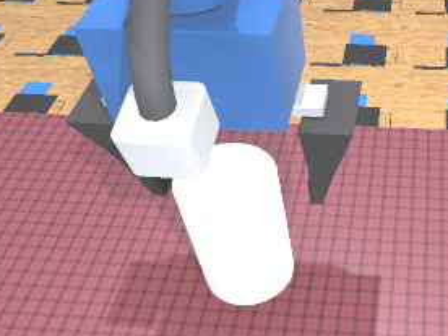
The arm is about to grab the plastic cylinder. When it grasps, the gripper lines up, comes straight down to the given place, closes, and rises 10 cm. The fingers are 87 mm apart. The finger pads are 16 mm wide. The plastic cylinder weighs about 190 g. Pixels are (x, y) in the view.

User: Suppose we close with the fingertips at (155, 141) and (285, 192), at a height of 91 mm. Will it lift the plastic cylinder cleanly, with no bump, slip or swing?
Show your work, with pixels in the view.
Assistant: Way in: clear.
Between the pads: nothing. They close 8 mm short of it.
Answer: No
